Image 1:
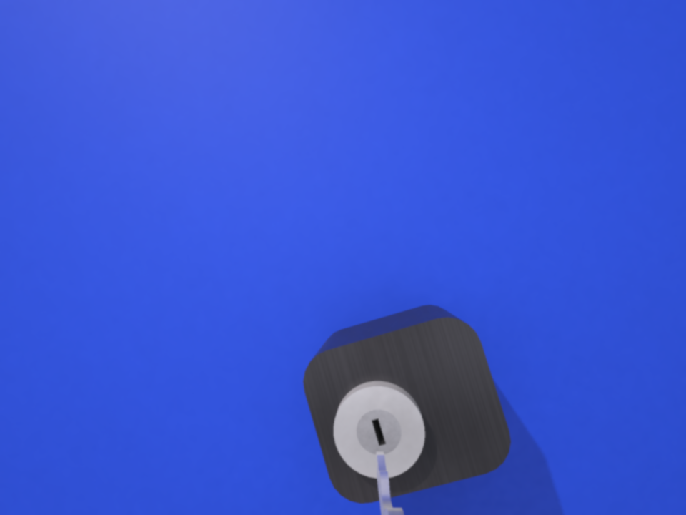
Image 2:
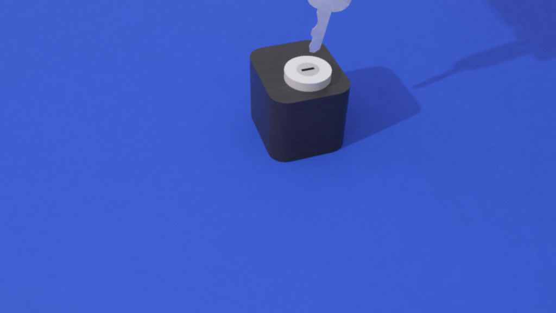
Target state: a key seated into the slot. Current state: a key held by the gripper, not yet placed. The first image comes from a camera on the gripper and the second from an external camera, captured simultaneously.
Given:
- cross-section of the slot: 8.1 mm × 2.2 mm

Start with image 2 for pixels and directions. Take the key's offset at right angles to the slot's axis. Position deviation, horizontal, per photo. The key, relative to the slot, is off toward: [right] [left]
Right

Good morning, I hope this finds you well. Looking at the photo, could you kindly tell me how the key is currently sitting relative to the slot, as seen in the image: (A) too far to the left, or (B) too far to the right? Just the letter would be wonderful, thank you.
B

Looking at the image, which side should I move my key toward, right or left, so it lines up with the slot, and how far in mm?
Left, 1.6 mm

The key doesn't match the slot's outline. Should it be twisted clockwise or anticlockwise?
anticlockwise

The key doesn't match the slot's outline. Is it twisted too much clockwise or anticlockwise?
clockwise

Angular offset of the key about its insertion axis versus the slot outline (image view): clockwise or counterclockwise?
clockwise

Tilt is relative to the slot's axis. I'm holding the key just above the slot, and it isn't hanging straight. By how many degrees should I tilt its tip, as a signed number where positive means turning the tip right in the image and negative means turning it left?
12°

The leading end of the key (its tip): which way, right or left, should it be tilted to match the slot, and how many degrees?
Right, 12°

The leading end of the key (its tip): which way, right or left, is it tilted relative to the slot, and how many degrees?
Left, 12°

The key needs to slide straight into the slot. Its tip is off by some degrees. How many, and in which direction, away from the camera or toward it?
7 degrees, toward the camera.
